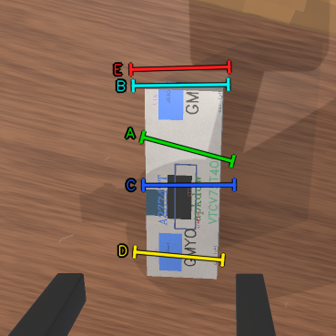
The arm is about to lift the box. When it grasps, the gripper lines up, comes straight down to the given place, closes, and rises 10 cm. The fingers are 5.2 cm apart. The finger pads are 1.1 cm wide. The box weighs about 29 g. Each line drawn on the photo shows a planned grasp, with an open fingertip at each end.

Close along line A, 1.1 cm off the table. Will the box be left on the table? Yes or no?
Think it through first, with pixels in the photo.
Open fingertips: (142, 137) and (232, 161)
Way in: clear.
The fingers overlap it by 1.8 cm from their tips.
Width at the pads: 4.1 cm
Once gripped, the pads press on it about 15° from head-on.
Weight: about 29 g
Center of mass: (185, 178), 1.6 cm horizontally from the middle of where it's gripped
The pads can hold that.
Answer: No
